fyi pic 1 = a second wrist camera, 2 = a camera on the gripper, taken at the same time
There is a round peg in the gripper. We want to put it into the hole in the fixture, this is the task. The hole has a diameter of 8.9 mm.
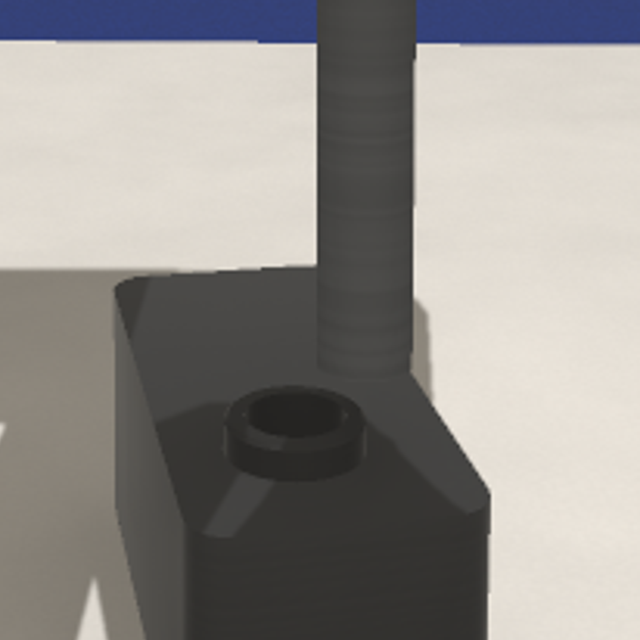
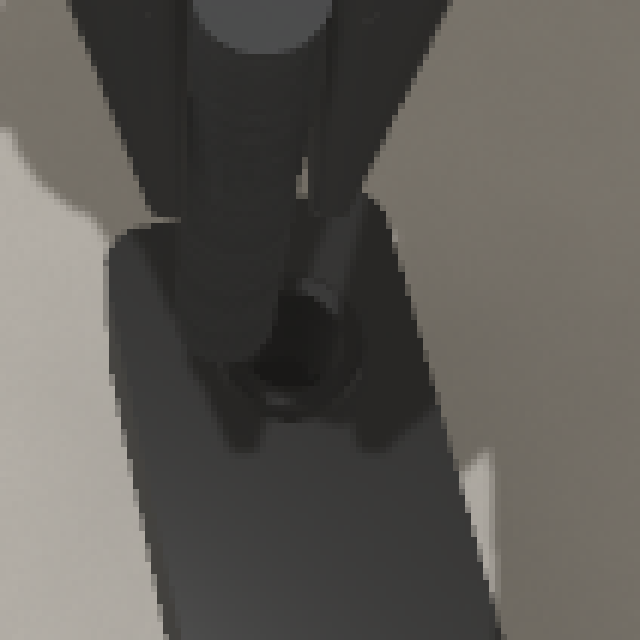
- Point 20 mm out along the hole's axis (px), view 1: x=296, y=195
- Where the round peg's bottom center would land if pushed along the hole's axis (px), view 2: x=221, y=336
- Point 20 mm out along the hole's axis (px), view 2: x=306, y=254
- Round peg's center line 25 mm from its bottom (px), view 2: x=236, y=208
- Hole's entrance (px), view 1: x=295, y=414
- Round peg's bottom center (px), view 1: x=364, y=363
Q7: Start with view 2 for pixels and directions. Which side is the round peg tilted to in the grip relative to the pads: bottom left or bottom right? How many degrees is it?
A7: 0°
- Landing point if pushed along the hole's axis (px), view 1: x=363, y=416
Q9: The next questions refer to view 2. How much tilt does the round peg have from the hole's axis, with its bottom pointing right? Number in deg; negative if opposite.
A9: -1
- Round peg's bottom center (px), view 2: x=223, y=316
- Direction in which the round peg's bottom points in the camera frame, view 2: [0.00, 0.41, 0.91]
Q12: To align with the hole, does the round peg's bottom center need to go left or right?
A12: Right
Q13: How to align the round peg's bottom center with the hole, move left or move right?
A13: Right
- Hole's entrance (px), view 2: x=291, y=339
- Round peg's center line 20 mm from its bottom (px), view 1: x=365, y=140
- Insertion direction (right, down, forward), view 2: [0.01, 0.43, 0.90]
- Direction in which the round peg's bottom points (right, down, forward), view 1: [0.00, 0.99, 0.13]
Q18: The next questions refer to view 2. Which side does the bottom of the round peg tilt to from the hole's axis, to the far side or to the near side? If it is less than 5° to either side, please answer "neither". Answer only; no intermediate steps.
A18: neither
